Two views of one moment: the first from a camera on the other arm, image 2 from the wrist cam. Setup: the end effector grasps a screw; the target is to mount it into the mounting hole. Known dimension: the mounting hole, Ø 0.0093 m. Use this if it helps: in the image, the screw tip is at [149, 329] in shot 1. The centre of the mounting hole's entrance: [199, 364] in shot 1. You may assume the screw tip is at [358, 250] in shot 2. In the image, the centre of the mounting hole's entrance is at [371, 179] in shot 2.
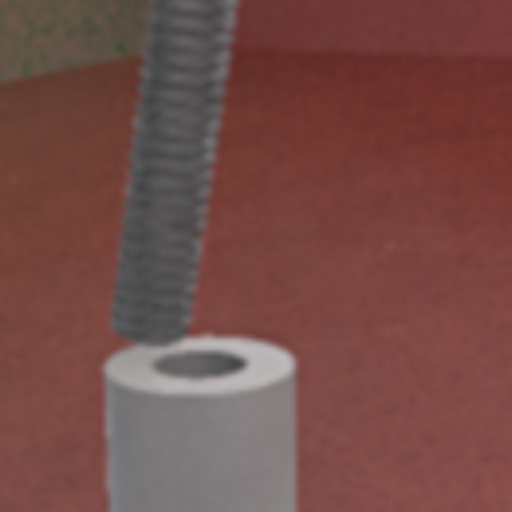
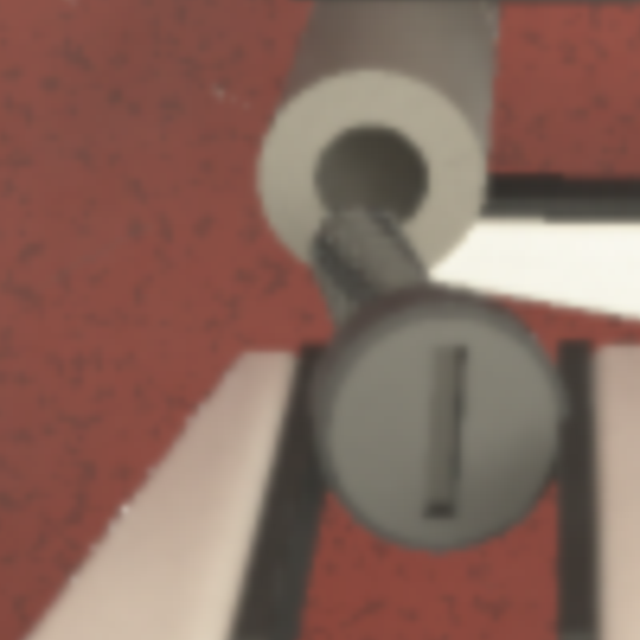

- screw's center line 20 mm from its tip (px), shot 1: [175, 134]
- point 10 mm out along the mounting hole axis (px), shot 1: [197, 263]
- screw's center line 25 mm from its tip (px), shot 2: [390, 318]
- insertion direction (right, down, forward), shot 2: [-0.01, -0.25, 0.97]
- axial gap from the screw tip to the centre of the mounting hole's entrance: 3 mm
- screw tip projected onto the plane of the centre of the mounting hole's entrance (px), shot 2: [361, 236]
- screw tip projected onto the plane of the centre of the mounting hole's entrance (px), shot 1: [150, 362]
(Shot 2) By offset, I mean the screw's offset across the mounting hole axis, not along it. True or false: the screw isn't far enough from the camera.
False
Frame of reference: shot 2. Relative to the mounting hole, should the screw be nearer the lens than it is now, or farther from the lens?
Nearer
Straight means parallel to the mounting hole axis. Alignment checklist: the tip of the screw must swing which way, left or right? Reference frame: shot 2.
right
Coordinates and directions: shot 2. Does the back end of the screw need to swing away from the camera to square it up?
Yes
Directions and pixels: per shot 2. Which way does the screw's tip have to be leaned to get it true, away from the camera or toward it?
Toward
